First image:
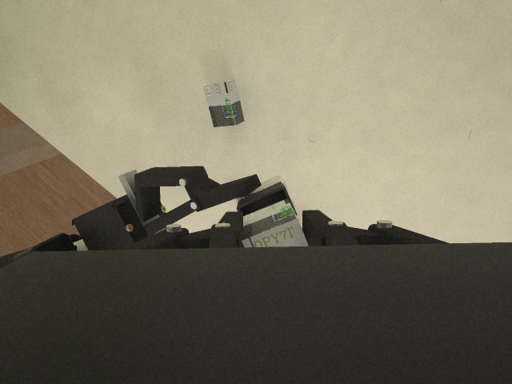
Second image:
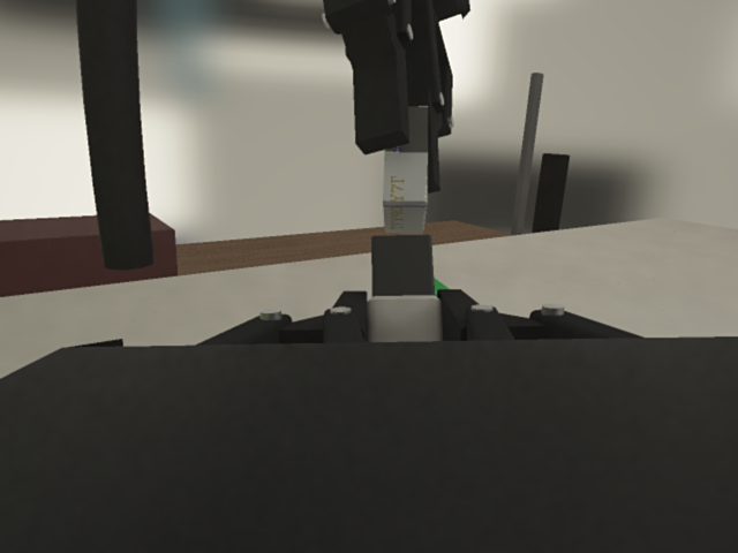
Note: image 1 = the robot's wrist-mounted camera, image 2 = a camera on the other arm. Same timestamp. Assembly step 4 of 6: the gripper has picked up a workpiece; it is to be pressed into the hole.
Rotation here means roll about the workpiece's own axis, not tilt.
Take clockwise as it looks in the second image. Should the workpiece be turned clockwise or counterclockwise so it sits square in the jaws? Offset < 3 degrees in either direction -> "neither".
counterclockwise
